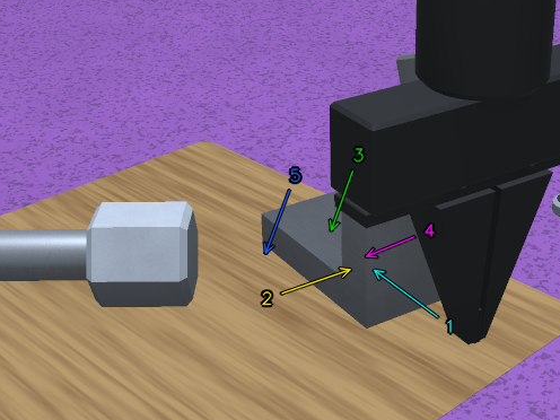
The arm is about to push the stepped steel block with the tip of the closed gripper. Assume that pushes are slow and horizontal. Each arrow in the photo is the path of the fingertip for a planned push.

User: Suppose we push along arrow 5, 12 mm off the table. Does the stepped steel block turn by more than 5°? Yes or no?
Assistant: Yes
